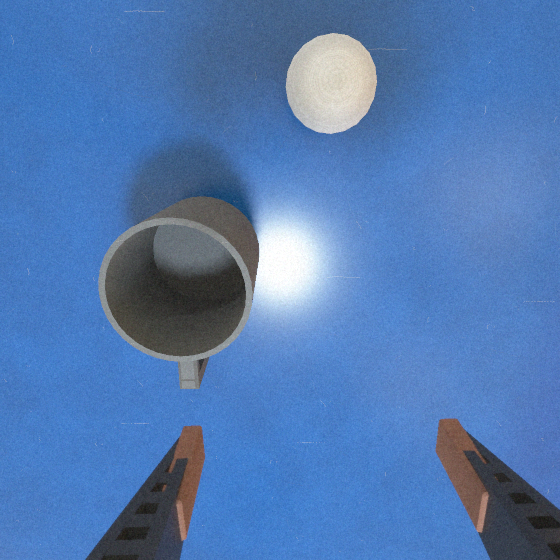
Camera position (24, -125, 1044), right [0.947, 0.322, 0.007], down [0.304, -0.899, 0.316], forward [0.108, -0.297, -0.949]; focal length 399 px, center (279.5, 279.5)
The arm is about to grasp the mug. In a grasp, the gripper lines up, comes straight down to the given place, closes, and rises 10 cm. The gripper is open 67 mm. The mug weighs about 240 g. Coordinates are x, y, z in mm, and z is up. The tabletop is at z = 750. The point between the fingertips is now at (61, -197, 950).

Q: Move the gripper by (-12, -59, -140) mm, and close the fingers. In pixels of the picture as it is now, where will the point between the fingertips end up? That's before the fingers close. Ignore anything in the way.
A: (250, 357)

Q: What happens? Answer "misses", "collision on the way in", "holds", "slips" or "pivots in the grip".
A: collision on the way in

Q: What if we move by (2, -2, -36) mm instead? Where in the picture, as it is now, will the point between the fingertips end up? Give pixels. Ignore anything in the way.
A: (313, 377)

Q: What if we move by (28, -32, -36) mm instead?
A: (347, 457)

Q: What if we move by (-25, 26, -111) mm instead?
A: (271, 240)

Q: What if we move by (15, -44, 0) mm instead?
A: (316, 556)
